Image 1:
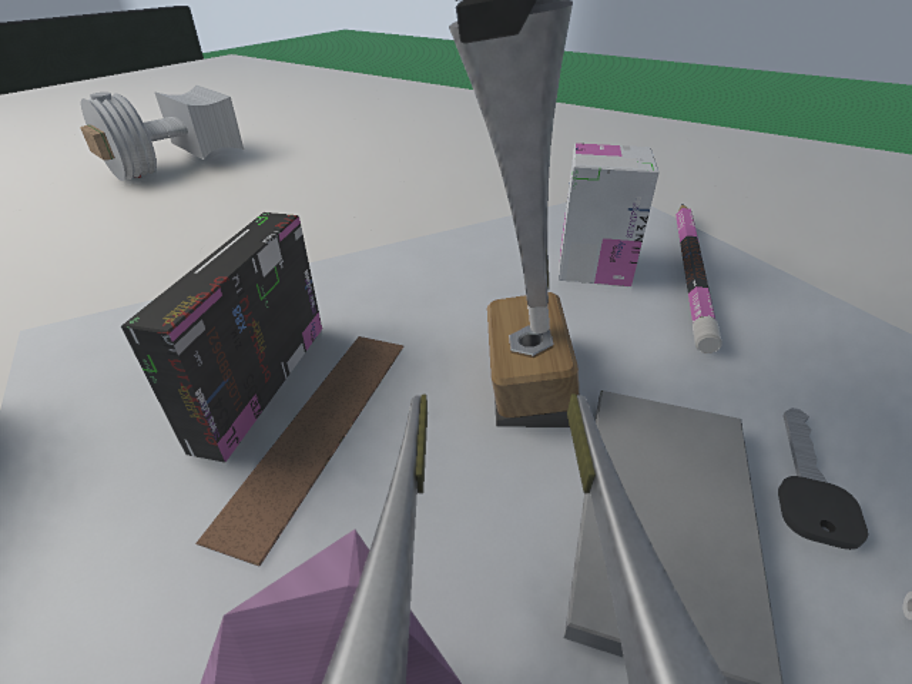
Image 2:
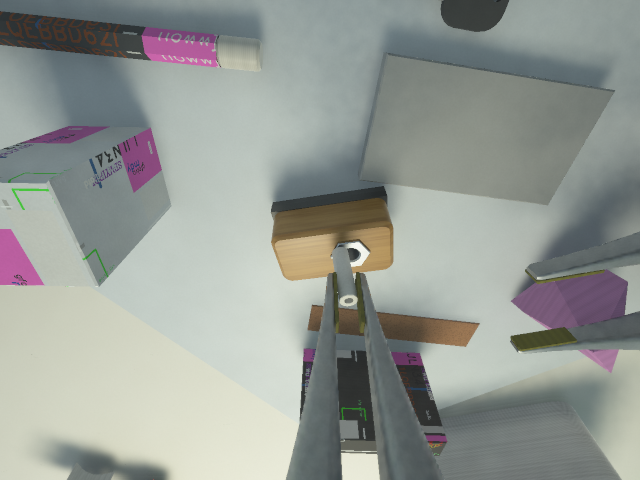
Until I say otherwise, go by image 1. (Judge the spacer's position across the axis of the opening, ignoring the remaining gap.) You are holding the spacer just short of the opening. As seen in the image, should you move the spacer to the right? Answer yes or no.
No

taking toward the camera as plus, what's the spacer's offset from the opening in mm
-4.4 mm
